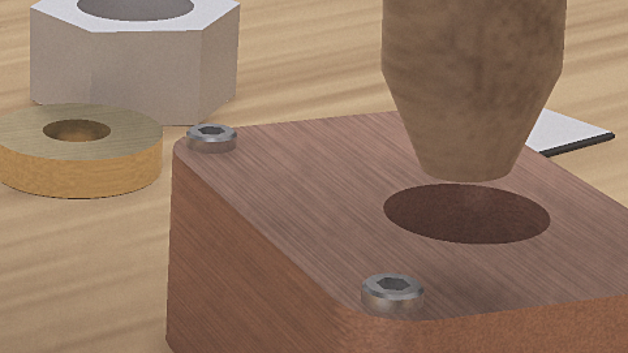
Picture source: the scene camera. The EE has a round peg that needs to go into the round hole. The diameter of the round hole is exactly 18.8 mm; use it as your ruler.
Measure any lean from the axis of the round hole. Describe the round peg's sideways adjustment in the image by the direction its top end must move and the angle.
Right, 3.4°
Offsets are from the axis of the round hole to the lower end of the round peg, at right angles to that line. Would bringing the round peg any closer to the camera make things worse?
Yes
